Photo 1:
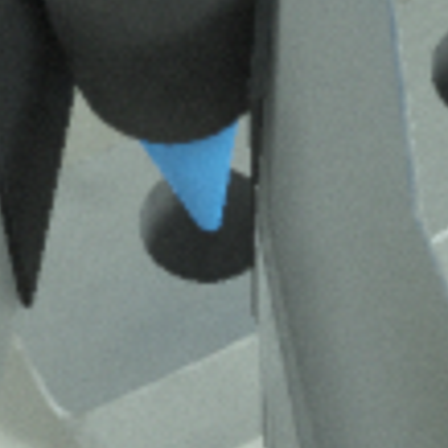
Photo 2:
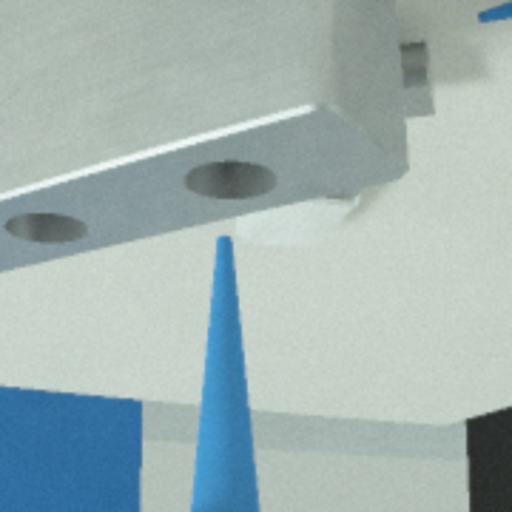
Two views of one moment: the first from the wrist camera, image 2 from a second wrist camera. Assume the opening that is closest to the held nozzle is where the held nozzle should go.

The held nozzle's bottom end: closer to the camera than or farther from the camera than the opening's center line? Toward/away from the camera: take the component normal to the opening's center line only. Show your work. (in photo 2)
Photo 2: tip at (224, 238), opening at (231, 181)
Photo 1: tip at (209, 220), opening at (206, 223)
Let g be the gap along the axis, d the offset away from photo 2's camera, and s the offset to the right in photo 2
s ≈ -0.8 mm
In photo 2 it looks 7.3 mm out along the axis: 0.92 g + 0.4 d = 7.3
In photo 1 it looks 0.2 mm out along the axis: 0.32 g + 0.93 d + 0.19 s = 0.2
Solving: g = 9.1 mm, d = -2.8 mm
Final answer: closer
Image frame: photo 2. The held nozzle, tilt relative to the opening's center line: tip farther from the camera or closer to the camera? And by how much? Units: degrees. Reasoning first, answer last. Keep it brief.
If it were straight, the held nozzle would be seen about 70° from end-on
It's seen about 65° from end-on
Its rear end leans 70 - 65 = 5° closer to the camera, so its tip points farther from the camera
Final answer: 5° farther
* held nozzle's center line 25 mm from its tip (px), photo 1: (190, 142)
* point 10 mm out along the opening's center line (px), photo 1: (201, 189)
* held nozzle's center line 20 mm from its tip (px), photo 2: (225, 389)
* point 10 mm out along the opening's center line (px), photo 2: (231, 251)
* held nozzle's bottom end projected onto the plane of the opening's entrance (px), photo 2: (224, 172)
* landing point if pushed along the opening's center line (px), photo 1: (213, 249)
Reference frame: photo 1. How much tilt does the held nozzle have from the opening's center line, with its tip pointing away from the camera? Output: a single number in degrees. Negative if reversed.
4
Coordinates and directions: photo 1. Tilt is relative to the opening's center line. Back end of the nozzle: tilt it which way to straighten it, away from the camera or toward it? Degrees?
Away from the camera, 4°
